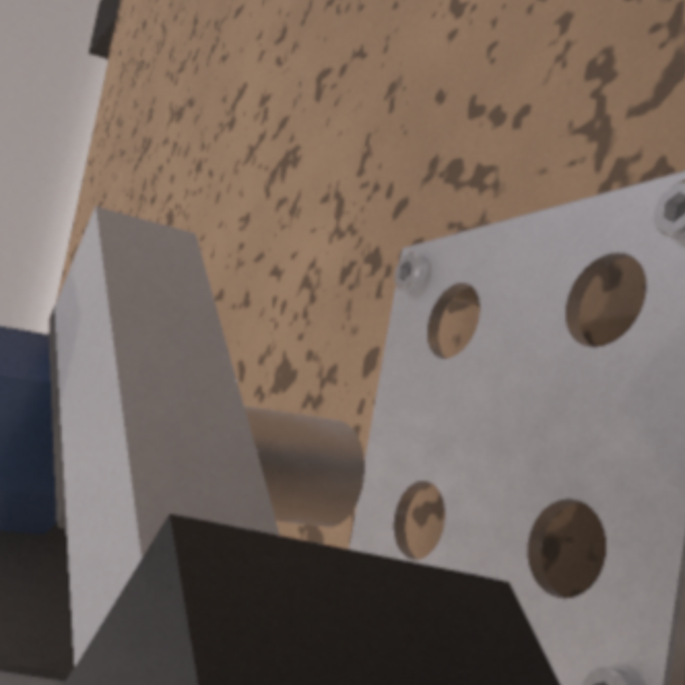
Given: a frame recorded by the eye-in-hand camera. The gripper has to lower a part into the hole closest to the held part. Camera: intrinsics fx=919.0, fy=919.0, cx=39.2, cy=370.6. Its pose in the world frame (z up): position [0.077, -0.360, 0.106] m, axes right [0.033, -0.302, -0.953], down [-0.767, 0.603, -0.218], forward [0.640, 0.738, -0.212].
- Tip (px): (330, 473)
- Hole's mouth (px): (564, 548)
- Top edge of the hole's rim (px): (573, 499)
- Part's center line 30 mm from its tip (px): (78, 438)
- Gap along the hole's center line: 34.1 mm
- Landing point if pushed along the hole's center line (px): (584, 528)
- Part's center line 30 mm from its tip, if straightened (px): (76, 417)

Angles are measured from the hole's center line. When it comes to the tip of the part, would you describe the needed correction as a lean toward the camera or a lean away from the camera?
Toward

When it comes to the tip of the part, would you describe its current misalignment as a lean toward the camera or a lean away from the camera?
Away

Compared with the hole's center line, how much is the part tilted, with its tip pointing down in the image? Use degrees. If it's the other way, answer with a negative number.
-4

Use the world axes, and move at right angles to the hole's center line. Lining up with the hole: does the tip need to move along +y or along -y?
+y

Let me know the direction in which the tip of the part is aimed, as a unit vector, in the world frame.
[0.10, 0.01, -0.99]

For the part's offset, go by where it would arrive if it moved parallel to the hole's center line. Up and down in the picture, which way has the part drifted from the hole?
Up

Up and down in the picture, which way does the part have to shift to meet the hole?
Down

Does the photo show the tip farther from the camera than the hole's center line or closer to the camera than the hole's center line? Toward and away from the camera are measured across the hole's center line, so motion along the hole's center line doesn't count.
Closer

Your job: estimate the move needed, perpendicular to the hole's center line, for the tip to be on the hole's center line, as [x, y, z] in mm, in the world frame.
[-0.8, 3.5, 0.0]

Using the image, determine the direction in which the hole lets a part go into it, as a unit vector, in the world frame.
[0.00, 0.00, -1.00]
